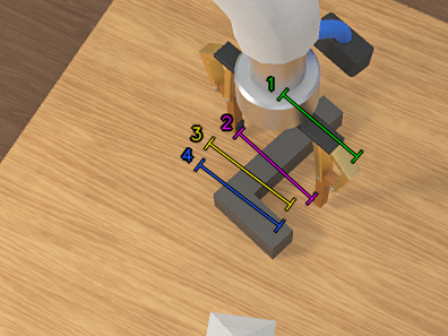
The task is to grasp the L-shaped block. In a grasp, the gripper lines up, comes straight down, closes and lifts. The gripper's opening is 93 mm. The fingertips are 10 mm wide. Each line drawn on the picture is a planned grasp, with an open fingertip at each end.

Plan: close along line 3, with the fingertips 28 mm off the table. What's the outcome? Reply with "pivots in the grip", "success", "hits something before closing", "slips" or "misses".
misses
